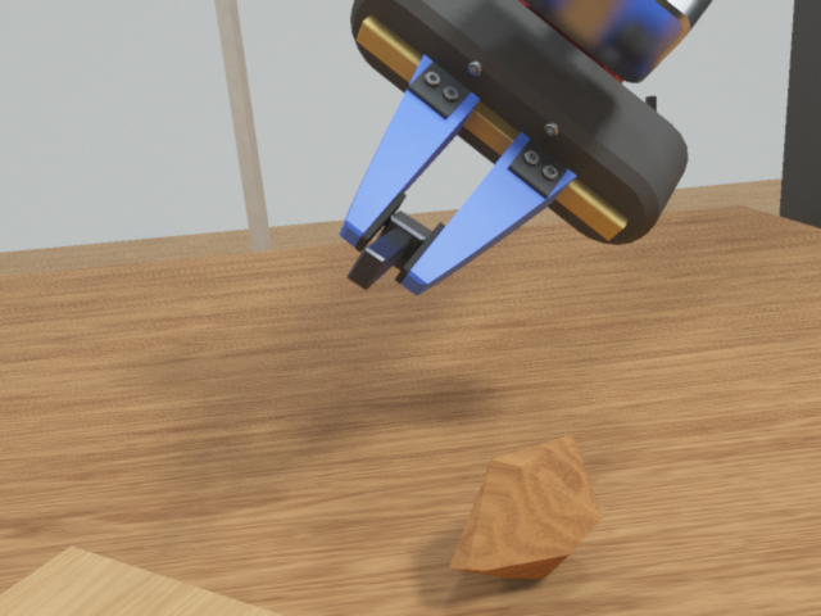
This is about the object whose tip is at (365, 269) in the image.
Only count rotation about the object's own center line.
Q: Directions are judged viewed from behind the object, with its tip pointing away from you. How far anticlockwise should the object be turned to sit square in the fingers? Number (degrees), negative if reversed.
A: 5
